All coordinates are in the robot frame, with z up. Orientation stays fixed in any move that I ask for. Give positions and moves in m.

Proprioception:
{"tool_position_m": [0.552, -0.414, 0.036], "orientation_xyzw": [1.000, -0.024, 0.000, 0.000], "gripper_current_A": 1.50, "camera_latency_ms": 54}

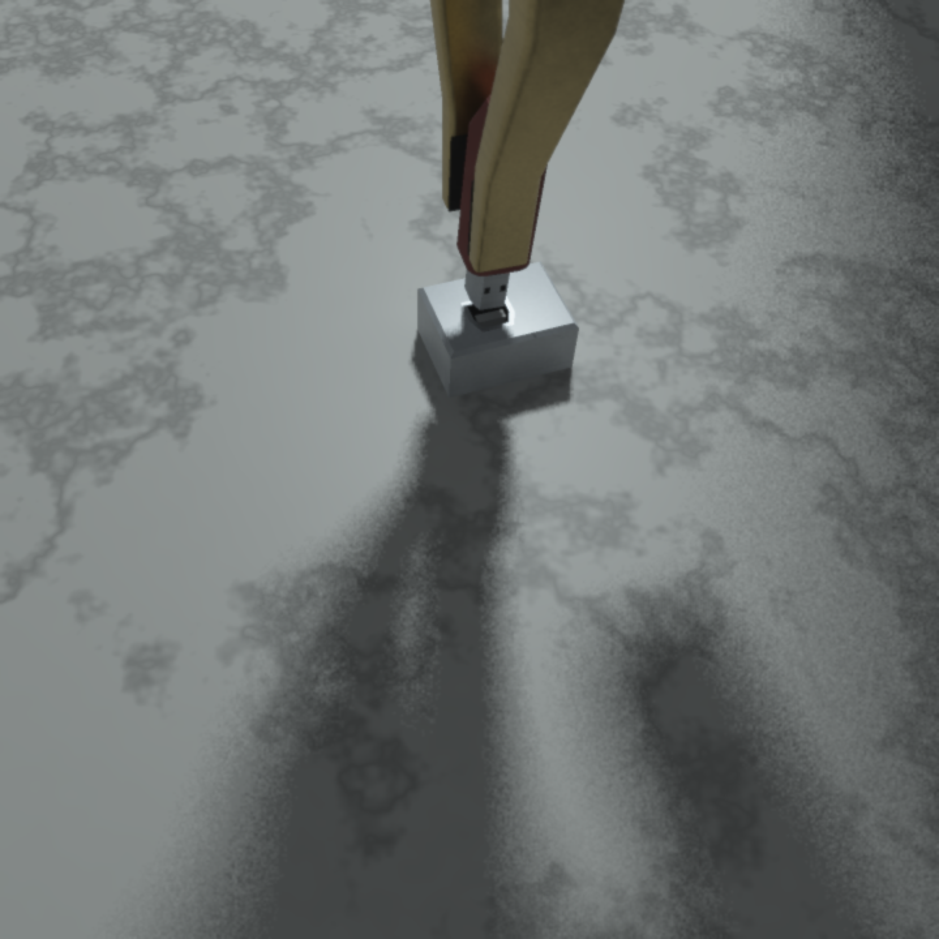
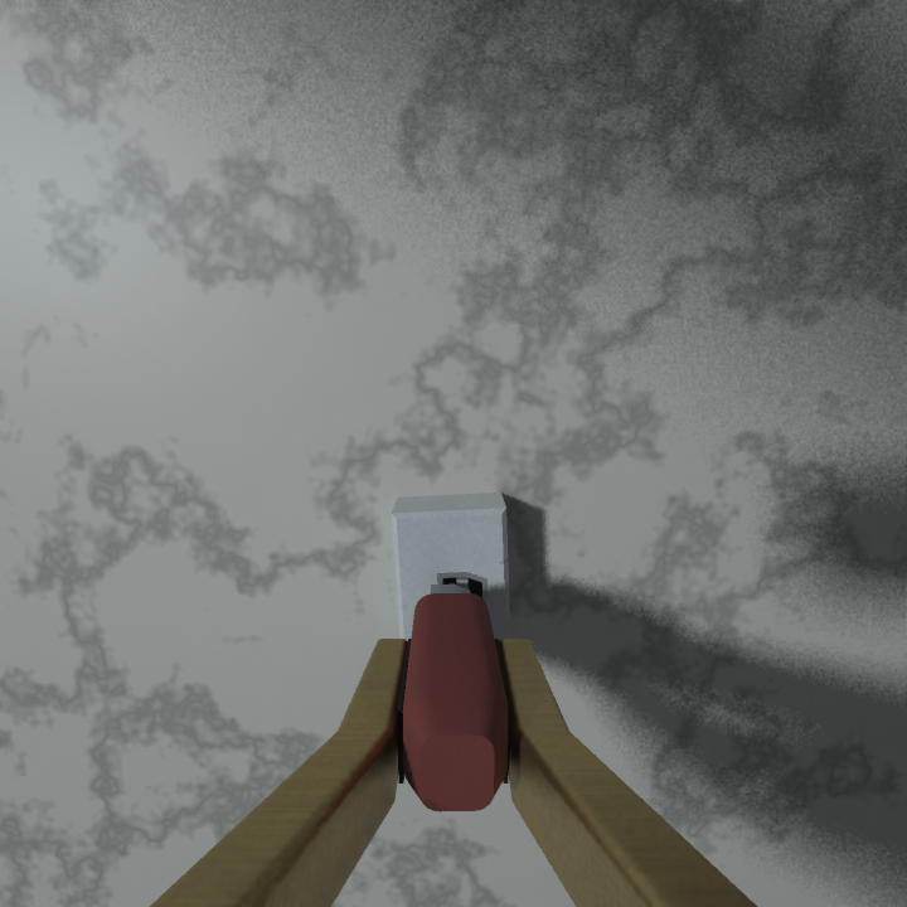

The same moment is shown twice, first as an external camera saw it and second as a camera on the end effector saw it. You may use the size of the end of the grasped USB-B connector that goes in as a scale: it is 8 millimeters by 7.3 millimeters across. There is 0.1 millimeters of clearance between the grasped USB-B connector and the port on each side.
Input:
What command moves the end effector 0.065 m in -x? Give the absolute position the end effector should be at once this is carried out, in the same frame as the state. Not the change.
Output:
[0.487, -0.414, 0.036]
